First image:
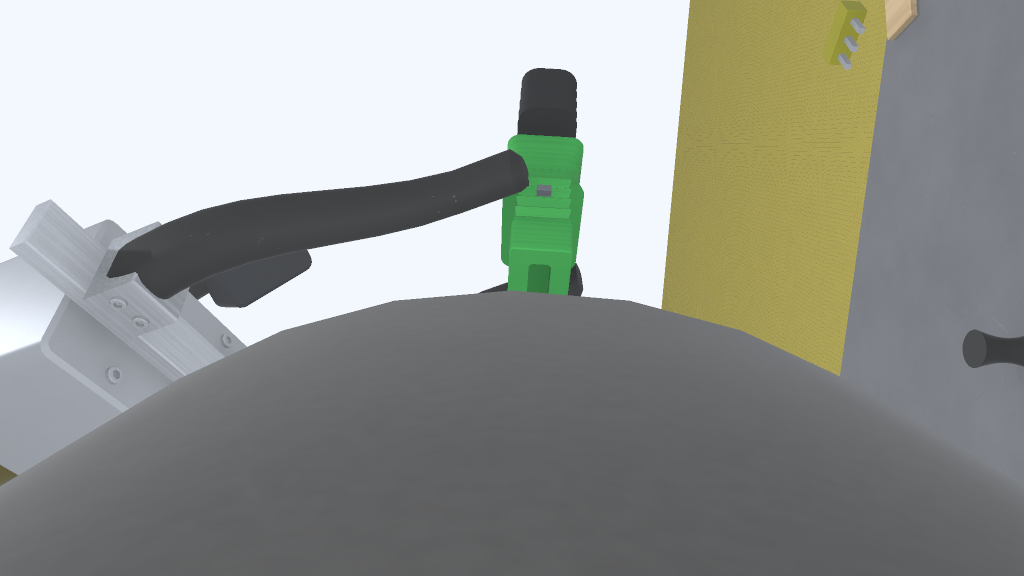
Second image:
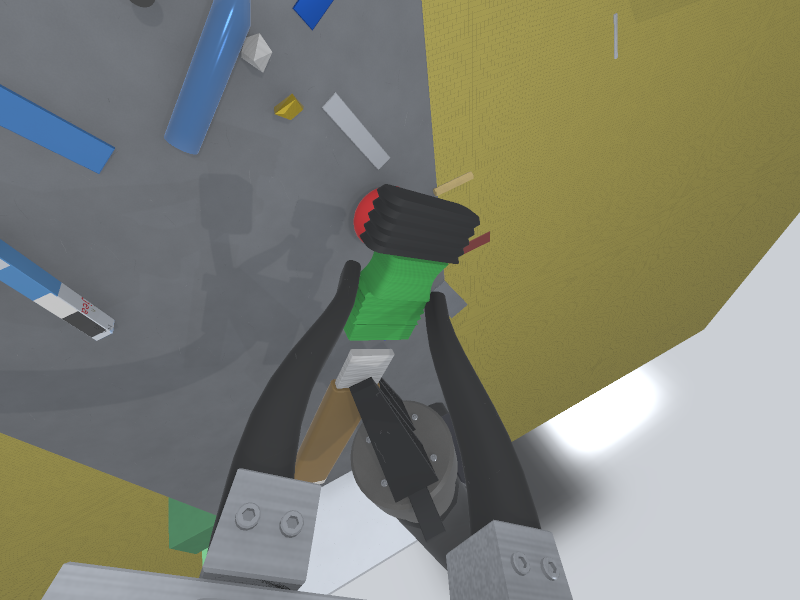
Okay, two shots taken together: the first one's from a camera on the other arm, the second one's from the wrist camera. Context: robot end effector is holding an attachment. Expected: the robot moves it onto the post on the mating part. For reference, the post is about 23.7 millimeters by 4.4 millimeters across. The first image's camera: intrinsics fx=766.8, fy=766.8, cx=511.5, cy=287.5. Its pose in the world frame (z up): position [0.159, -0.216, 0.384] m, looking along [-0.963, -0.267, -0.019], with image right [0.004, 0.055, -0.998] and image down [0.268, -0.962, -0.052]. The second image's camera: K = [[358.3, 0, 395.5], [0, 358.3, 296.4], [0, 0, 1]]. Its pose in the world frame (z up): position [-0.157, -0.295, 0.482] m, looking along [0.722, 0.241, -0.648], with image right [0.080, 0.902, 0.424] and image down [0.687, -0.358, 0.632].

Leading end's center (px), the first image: (537, 300)
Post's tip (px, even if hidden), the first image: (511, 327)
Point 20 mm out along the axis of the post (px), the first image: (511, 267)
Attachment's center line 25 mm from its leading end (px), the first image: (540, 231)
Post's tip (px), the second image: (373, 352)
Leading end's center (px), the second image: (374, 330)
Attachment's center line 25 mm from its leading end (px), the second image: (393, 289)
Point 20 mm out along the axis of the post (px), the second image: (388, 323)
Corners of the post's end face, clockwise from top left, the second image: (350, 349), (391, 348), (395, 355), (352, 356)
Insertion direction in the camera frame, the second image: [-0.39, 0.76, 0.52]
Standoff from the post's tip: 9 mm
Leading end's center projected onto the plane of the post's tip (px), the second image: (368, 343)
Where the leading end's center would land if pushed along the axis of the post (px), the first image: (538, 329)
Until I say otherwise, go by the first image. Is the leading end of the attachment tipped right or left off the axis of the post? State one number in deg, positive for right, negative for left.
-3
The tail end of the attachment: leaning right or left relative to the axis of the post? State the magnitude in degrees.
3° right
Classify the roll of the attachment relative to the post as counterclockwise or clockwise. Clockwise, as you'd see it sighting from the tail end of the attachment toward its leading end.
Counterclockwise
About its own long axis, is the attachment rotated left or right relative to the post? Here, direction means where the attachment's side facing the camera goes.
Right
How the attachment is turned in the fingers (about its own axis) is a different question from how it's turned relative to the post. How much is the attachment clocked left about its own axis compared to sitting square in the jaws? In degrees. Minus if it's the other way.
-25
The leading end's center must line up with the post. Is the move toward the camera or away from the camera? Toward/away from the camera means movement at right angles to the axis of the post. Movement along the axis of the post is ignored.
Toward
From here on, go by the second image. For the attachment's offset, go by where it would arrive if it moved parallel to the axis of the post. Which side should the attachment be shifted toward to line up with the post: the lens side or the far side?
the lens side
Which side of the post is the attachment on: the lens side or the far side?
the far side
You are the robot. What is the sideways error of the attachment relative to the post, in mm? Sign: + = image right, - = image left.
-4 mm
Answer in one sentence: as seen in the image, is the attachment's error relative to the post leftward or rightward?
Its error is leftward.
